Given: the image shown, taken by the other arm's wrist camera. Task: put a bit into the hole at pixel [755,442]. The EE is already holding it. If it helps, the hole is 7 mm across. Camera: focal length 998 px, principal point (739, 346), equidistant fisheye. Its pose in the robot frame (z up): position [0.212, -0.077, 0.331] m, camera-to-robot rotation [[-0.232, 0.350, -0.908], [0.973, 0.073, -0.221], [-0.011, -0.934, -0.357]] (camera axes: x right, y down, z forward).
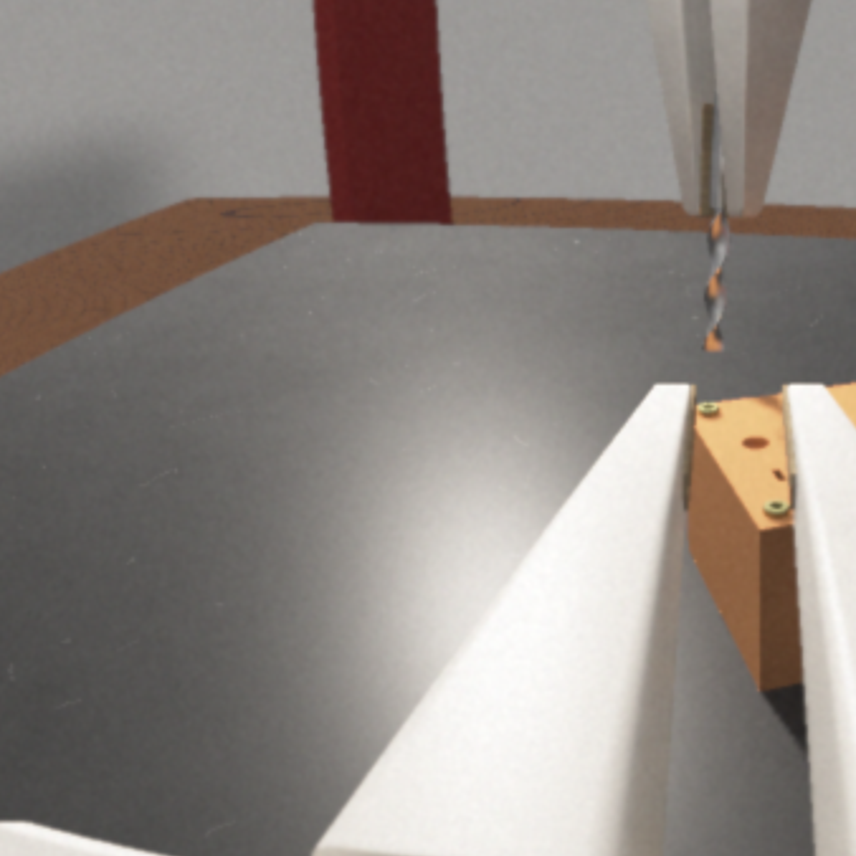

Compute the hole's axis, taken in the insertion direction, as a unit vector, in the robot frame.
[0.00, 0.00, -1.00]

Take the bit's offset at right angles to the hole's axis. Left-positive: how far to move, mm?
-10.9 mm

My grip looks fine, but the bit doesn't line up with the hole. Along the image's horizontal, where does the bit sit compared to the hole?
To the left of it.

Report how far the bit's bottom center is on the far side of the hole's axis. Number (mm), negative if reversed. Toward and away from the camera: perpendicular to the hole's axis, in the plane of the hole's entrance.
+53.5

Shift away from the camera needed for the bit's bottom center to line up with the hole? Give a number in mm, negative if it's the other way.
-53.5

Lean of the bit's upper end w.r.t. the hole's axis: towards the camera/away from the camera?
away

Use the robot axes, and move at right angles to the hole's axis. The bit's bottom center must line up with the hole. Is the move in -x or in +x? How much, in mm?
49.2 mm +x

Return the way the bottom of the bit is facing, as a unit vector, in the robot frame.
[0.07, -0.05, -1.00]
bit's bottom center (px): (712, 349)
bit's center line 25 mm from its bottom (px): (717, 265)
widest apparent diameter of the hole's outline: 29 px
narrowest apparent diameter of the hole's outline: 13 px
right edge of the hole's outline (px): (769, 442)
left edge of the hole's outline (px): (741, 443)
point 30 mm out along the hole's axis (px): (754, 326)
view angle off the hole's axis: 63.6°
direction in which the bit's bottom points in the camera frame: [-0.06, 0.95, 0.30]
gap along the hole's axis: 3.9 mm
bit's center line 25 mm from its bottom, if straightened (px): (711, 267)
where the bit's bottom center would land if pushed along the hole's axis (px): (713, 362)
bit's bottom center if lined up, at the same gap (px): (755, 428)
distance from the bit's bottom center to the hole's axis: 54.6 mm
